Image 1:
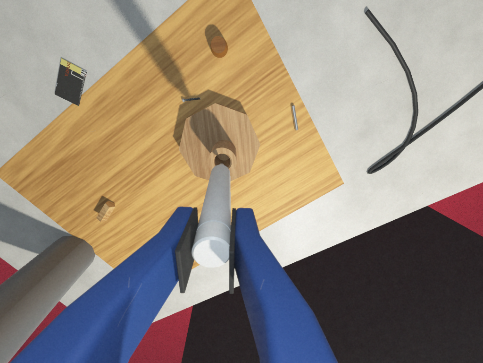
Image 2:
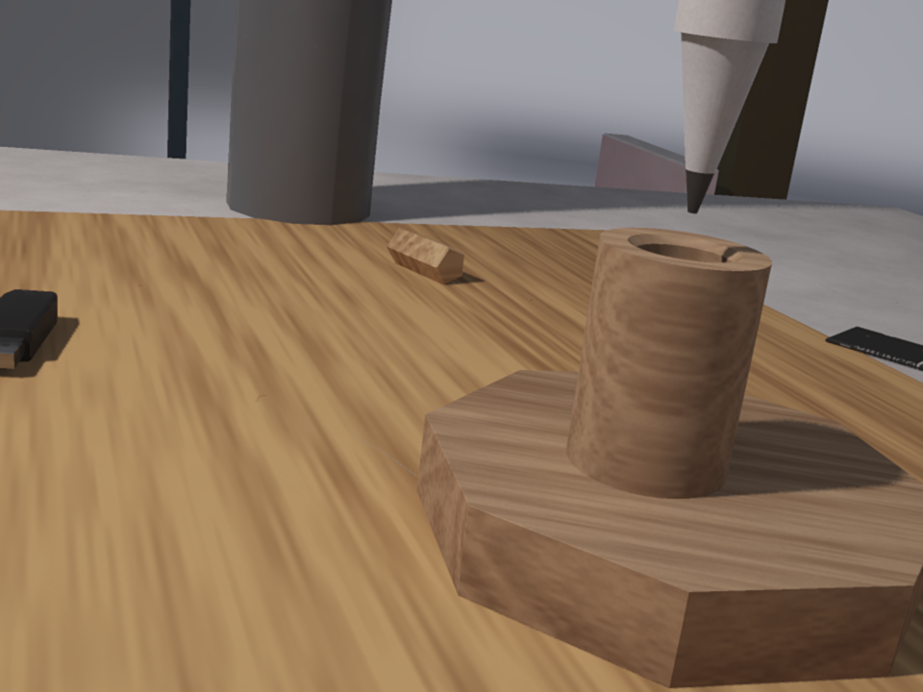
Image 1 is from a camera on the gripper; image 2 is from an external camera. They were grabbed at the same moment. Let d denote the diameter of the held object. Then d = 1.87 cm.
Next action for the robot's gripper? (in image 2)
It's lined up and straight, so slide it straight in.
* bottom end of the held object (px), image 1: (221, 163)
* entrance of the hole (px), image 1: (222, 162)
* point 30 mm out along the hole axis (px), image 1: (220, 170)
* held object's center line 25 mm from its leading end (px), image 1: (220, 171)
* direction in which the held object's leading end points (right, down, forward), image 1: [-0.06, -0.38, 0.92]
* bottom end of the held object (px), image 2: (692, 212)
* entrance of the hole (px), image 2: (684, 247)
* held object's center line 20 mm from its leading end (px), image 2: (711, 107)
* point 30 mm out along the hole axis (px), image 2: (713, 91)
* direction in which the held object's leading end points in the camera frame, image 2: [-0.11, 0.93, 0.34]
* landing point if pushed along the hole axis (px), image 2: (686, 247)
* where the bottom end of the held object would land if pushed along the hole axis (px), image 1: (222, 161)
